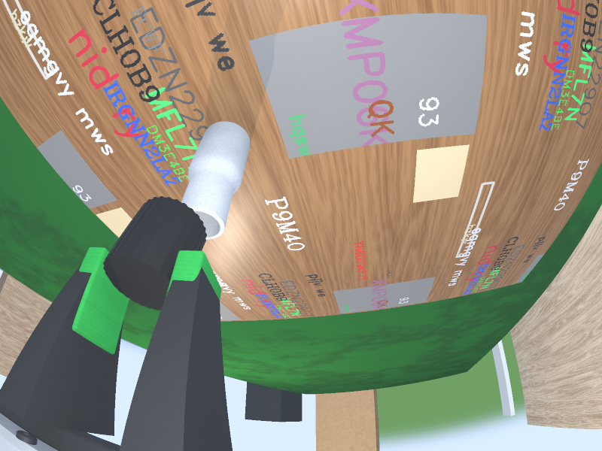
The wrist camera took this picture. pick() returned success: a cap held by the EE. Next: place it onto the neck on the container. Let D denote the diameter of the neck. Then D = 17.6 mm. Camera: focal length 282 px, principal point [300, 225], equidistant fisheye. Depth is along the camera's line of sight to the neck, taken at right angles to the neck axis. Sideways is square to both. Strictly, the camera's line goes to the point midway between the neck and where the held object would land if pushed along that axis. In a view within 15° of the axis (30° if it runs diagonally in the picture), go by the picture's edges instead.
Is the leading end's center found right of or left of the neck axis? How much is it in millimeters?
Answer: Left, 8.3 mm
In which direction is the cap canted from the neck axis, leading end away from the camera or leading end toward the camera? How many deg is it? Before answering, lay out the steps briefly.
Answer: Leading end at [172, 226]
20 mm back along its center line: [143, 279]
If it were straight, that would be at [153, 288]
The difference has a component of 3.9 px toward the camera
At about 1.47 px/mm, that's 3.9 / 1.47 = 2.7 mm
Its back end leans asin(2.7 / 20) = 8° that way, so its leading end points away from the camera
So: Away, 8°
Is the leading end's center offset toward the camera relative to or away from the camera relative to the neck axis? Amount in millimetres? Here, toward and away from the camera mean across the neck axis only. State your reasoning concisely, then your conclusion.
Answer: Leading end at [172, 226], neck at [199, 224]
Gap along the axis ≈ 10.4 mm
Pushed straight on, it lands at [181, 200]
Its miss has a component of 17.0 px toward the camera
Scale that way ≈ 1.86 px/mm
Offset = 17.0 / 1.86 = 9.1 mm
So: Toward, 9.1 mm
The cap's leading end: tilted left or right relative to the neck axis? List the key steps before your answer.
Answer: Leading end at [172, 226]
20 mm back along its center line: [143, 279]
If it were straight, that would be at [153, 288]
The difference has a component of 11.3 px left
At about 3.85 px/mm, that's 11.3 / 3.85 = 2.9 mm
Its back end leans asin(2.9 / 20) = 8° that way, so its leading end points right
So: Right
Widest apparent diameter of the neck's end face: 50 px
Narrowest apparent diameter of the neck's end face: 30 px
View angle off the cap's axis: 50°
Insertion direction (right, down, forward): [0.01, -0.78, 0.62]
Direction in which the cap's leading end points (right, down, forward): [0.07, -0.65, 0.76]
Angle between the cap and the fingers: 9°
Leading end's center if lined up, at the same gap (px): [193, 250]
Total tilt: 11°
